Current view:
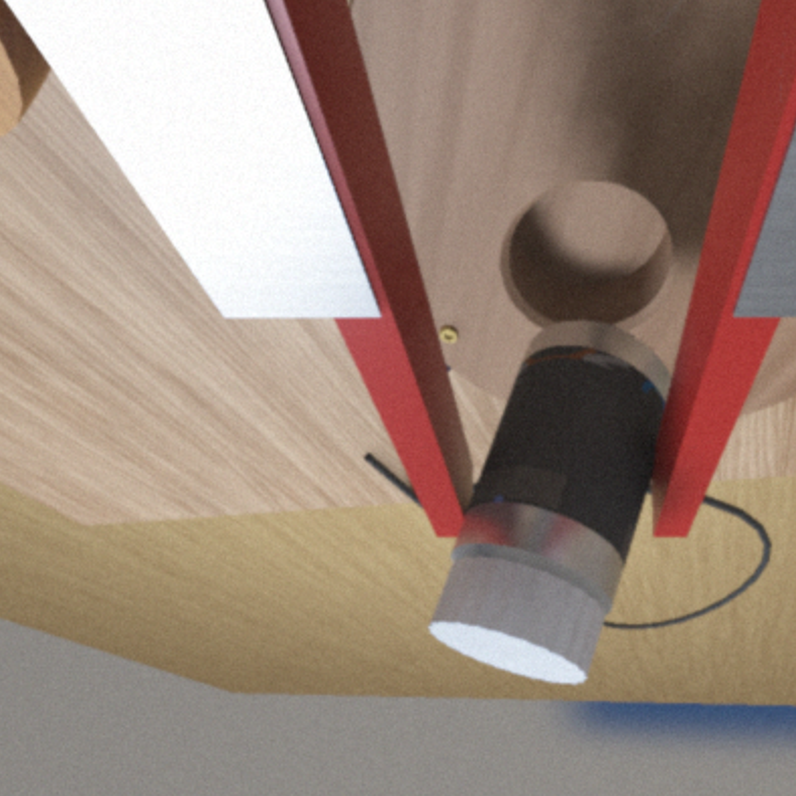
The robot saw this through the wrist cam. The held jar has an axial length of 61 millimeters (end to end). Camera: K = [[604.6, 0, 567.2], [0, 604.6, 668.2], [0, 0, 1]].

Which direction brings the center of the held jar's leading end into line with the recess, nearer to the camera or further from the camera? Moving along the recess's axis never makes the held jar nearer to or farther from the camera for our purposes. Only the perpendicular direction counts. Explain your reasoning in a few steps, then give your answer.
Leading end at (601, 375), recess at (589, 270)
Gap along the axis ≈ 28.4 mm
Pushed straight in, it lands at (599, 262)
Its miss has a component of 8.0 px nearer to the camera
Scale that way ≈ 4.13 px/mm
Offset = 8.0 / 4.13 = 1.9 mm
Answer: Further
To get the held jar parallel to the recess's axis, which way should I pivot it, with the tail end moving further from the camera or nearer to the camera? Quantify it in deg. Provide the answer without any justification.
0°
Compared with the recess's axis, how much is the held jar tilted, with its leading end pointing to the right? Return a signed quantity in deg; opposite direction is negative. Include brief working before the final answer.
Leading end at (601, 375)
50 mm back along its center line: (526, 600)
If it were straight, that would be at (605, 609)
The difference has a component of 79.4 px to the left
At about 5.45 px/mm, that's 79.4 / 5.45 = 14.6 mm
Its tail end leans asin(14.6 / 50) = 17° that way, so its leading end points to the right
Answer: 17
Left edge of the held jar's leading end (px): (538, 361)
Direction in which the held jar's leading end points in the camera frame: [0.29, -0.93, 0.21]
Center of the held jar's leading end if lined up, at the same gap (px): (591, 382)
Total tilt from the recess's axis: 17°
